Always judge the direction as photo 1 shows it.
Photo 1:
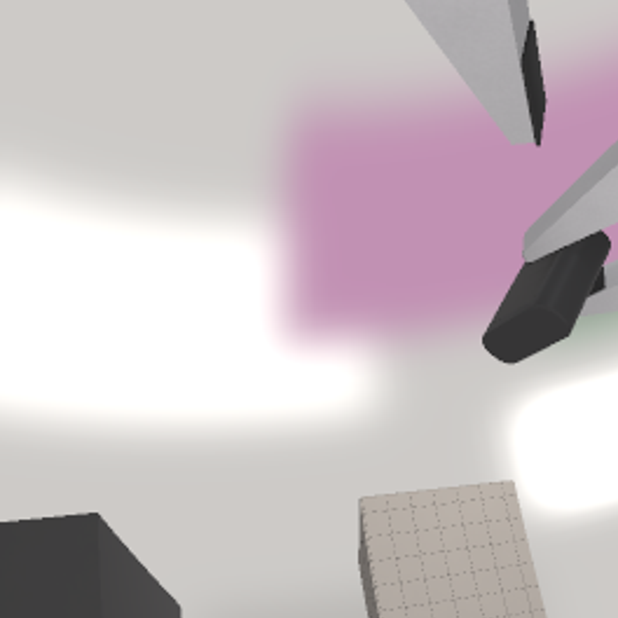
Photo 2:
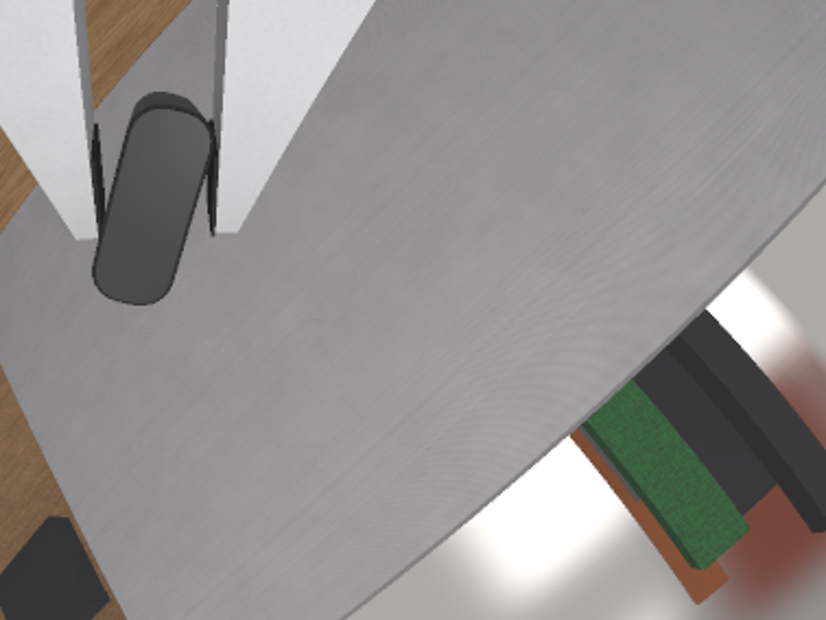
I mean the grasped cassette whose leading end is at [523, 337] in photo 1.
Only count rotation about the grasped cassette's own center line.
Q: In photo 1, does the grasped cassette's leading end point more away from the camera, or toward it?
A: Toward

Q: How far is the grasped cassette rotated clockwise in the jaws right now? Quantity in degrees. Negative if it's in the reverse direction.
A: -17
